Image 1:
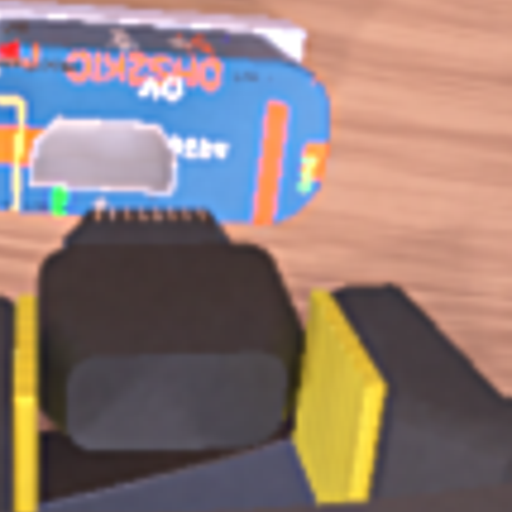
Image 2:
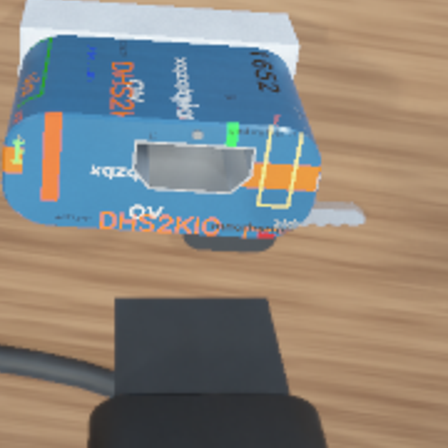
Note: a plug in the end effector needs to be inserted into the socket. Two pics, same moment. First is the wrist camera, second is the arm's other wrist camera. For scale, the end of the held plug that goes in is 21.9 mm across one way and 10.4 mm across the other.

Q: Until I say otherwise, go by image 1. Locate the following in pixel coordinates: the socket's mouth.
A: (104, 155)
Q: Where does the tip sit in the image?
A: (146, 243)
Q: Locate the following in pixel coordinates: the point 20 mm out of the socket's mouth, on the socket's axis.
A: (113, 198)
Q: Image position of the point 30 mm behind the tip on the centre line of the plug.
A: (170, 366)
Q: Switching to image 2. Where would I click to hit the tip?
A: (189, 324)
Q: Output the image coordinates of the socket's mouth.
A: (192, 168)
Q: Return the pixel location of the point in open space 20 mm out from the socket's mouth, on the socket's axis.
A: (204, 262)
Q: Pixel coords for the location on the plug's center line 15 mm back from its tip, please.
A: (202, 436)
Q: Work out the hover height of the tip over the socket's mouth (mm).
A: 31.8 mm
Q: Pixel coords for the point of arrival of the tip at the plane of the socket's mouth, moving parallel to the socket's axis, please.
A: (174, 159)
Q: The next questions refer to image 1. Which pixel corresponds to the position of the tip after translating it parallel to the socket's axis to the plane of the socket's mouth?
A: (126, 168)
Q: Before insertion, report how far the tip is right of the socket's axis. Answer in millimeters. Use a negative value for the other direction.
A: 2.9
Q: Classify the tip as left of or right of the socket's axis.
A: right
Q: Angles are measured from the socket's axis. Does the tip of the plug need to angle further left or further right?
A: Further left
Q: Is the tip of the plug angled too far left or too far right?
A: Too far right
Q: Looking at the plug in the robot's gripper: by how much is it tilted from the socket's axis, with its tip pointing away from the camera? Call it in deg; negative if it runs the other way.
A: -4
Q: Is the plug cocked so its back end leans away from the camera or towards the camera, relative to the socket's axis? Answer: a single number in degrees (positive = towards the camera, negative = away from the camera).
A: -4
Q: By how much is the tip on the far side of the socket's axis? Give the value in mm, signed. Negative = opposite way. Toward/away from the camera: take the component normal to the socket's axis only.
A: 2.9
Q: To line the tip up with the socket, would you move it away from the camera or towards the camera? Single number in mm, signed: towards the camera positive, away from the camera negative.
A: 2.9
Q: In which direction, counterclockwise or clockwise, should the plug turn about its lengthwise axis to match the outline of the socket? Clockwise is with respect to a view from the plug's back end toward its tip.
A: clockwise
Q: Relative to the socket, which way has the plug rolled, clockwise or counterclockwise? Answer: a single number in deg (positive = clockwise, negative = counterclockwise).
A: -4
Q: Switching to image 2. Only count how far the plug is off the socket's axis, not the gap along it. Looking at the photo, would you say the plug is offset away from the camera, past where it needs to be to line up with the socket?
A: No
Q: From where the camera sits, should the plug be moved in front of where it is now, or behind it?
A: behind
